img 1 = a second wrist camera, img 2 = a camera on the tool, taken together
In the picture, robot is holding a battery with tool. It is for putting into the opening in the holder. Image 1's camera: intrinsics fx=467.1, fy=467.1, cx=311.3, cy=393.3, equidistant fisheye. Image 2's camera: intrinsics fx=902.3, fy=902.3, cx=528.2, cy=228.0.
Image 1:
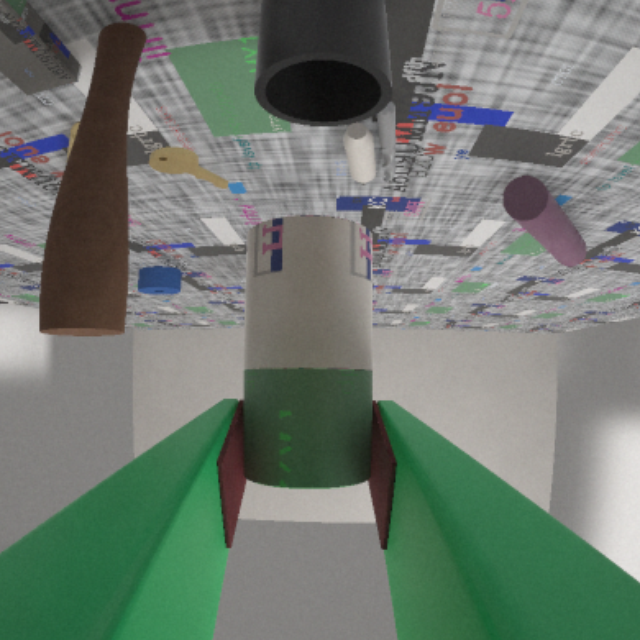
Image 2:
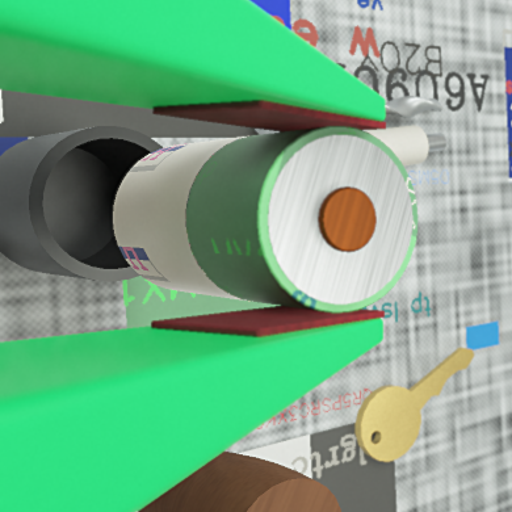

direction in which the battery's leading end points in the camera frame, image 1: [0.01, -1.00, -0.02]
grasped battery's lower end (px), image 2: [187, 217]
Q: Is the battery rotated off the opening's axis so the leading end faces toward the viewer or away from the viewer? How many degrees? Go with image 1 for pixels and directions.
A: away, 0.9°
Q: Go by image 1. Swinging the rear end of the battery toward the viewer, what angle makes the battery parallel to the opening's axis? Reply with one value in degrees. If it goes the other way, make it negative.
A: -0.9
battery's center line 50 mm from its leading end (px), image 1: [307, 476]
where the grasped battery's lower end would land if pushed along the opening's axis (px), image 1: [311, 90]
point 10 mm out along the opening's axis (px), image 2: [133, 203]
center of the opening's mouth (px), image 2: [113, 203]
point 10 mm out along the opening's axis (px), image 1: [323, 128]
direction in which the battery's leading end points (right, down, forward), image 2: [-0.71, -0.01, 0.71]
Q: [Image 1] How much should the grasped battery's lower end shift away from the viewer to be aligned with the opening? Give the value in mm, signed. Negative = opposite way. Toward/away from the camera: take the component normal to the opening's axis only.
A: 2
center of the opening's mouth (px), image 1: [323, 93]
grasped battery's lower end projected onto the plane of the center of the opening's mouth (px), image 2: [105, 217]
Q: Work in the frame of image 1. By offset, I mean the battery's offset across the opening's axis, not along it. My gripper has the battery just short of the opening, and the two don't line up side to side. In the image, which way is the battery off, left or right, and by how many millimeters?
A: Left, 3 mm
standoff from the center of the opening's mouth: 37 mm
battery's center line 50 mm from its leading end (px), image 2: [345, 219]
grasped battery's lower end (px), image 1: [309, 235]
